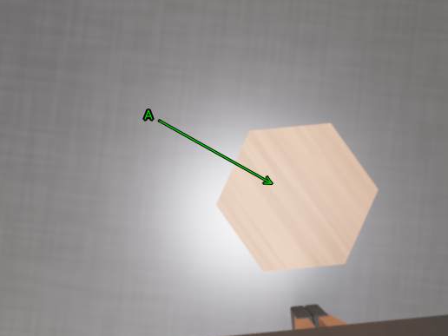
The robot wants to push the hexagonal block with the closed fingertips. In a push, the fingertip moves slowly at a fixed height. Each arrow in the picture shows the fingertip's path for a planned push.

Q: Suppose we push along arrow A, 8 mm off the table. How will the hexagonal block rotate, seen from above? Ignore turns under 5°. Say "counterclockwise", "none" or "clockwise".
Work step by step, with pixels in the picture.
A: The push goes from (159, 120) to (271, 183).
In the picture, it goes mostly right.
The center of mass is at (295, 197).
The push's line passes through the center of mass.
Pushing right, through the center of mass, slides it with almost no turn.
Answer: none
